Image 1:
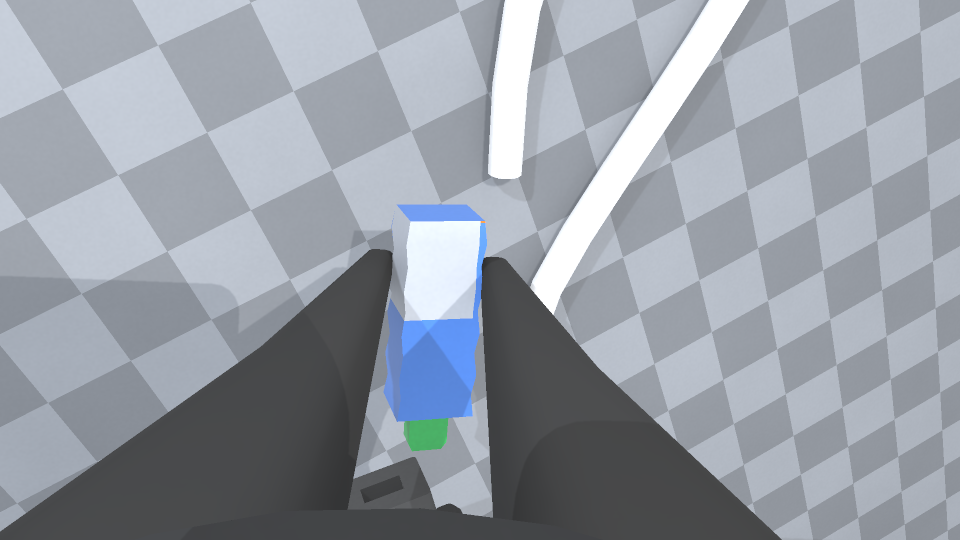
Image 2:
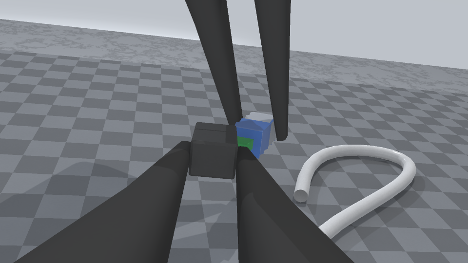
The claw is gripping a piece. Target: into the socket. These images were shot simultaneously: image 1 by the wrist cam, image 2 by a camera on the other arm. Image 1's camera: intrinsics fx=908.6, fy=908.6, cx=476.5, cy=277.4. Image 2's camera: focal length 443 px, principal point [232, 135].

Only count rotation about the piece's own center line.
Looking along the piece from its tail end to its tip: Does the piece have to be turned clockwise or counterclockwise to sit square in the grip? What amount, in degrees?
clockwise, 16 degrees
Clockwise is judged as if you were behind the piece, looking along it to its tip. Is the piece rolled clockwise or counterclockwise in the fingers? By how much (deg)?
counterclockwise, 16 degrees
